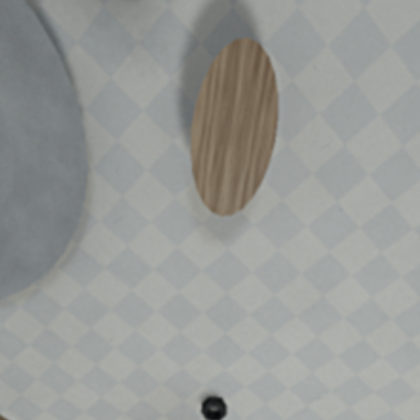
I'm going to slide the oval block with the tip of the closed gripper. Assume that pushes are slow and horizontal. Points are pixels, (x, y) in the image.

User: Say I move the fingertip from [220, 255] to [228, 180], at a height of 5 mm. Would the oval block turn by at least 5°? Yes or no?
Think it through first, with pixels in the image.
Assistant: In the image, it goes mostly up.
The center of mass is at [233, 130].
The push's line passes through the center of mass.
Pushing up, through the center of mass, slides it with almost no turn.
Answer: No
